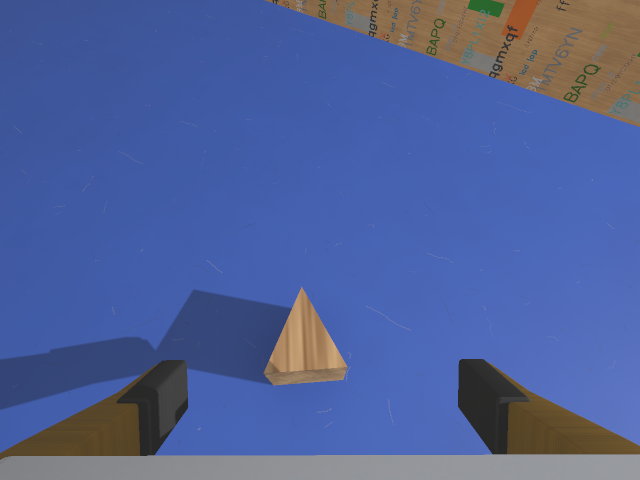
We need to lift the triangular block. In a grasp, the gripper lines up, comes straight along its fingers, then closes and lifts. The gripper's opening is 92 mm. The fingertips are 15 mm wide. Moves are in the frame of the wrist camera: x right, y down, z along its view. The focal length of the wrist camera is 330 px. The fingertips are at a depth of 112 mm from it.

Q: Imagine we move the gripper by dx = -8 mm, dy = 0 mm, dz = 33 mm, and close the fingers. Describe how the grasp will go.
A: The fingers miss it, and close on air.

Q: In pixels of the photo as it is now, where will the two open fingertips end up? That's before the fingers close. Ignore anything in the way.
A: (200, 351) and (408, 350)

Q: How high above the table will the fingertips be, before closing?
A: 51 mm
